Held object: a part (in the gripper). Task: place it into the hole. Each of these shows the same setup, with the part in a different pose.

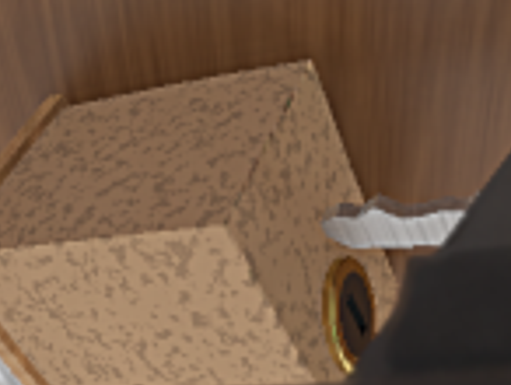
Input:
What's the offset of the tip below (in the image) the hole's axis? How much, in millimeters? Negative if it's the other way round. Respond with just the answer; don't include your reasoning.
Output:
-14.1
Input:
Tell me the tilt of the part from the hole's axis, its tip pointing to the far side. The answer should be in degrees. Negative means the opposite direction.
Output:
3
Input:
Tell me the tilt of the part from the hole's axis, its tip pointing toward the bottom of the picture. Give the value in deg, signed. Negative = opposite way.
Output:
-3

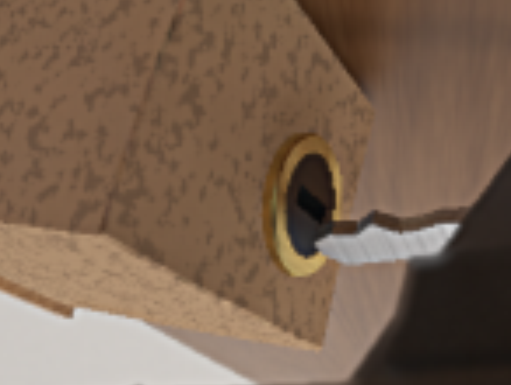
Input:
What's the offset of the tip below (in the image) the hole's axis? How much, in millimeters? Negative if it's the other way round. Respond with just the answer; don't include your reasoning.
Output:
4.7
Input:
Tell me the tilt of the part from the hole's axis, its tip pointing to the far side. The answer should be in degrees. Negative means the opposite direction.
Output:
-5
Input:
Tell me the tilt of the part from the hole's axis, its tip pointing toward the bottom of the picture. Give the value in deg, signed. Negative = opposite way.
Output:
11
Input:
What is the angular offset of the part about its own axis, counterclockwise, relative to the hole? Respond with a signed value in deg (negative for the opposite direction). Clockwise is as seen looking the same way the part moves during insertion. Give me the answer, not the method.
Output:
-18

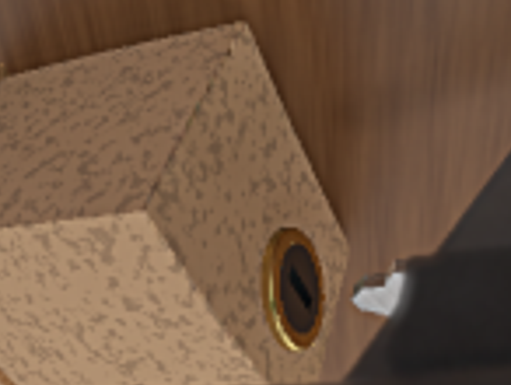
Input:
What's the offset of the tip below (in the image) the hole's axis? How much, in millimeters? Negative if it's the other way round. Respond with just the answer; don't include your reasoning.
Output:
1.8
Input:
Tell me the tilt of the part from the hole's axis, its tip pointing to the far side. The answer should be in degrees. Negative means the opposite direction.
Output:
11
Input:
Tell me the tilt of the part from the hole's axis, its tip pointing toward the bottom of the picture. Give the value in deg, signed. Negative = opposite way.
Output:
12

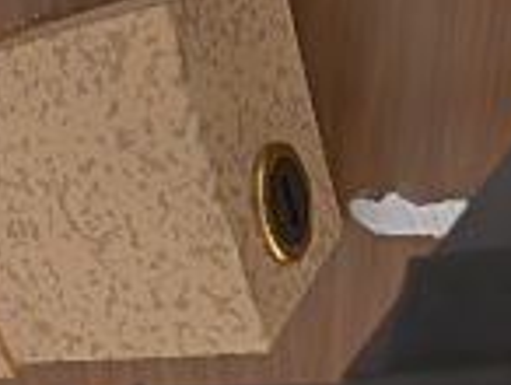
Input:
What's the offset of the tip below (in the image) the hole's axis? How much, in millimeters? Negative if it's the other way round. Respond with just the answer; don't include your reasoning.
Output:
1.9
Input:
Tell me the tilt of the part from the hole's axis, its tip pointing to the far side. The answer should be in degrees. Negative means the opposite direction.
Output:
17
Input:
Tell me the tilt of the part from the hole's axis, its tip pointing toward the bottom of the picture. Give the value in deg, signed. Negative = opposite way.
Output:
-6

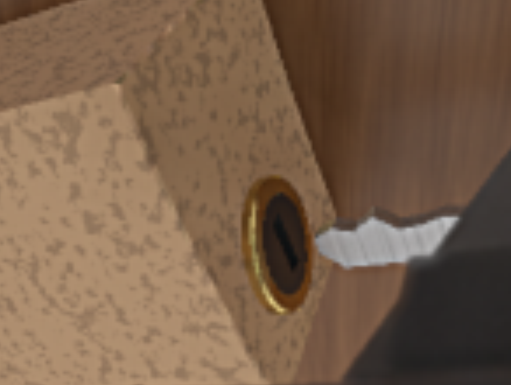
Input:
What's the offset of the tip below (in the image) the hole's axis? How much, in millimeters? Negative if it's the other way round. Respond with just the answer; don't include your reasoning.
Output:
0.0
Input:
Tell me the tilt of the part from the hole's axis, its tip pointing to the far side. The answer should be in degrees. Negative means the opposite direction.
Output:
0
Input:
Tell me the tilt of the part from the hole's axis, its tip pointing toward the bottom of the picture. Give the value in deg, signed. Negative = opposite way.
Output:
0
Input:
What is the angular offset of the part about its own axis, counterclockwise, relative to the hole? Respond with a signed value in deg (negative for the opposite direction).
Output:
0

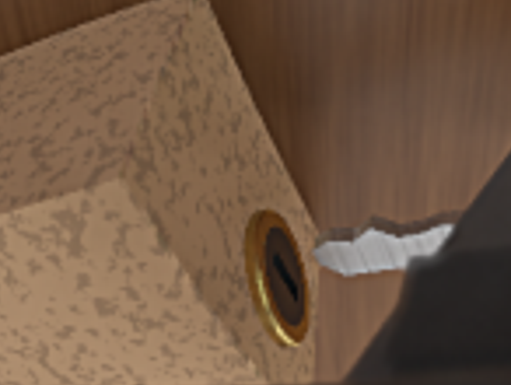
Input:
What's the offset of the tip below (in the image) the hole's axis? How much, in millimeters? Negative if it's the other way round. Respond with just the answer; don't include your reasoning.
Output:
-2.5
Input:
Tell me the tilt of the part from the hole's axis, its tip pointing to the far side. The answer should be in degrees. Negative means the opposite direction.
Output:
4
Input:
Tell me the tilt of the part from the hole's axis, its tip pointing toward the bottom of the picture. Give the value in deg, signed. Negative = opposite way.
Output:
-4
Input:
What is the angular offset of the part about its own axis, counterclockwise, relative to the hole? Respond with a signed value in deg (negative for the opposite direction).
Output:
-2

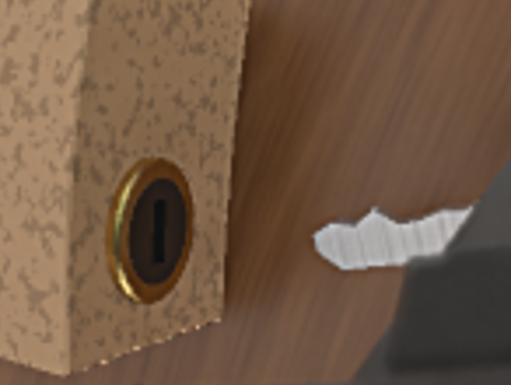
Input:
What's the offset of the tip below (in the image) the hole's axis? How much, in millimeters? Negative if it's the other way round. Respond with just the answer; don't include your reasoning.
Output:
-2.0
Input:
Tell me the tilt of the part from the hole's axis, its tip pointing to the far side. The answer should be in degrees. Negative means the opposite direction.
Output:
2
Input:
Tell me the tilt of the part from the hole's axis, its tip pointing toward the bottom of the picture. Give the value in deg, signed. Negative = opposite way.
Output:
13
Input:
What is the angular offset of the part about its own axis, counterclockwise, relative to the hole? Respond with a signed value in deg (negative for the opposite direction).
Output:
16

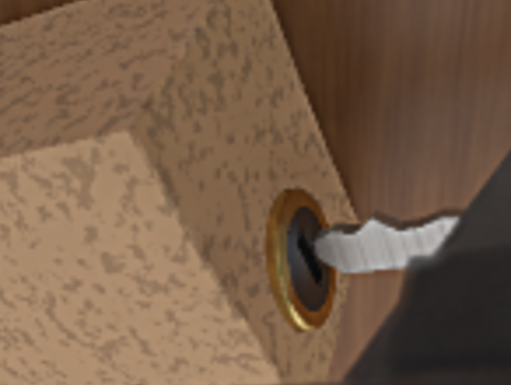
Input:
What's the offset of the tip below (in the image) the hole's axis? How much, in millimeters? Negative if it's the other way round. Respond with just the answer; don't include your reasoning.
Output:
-1.7
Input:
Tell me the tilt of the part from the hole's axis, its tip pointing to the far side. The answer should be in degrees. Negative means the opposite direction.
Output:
-1
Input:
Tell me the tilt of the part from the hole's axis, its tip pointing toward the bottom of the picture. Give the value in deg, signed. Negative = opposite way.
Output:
1
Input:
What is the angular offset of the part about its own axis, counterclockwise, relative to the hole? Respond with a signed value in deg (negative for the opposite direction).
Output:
-12
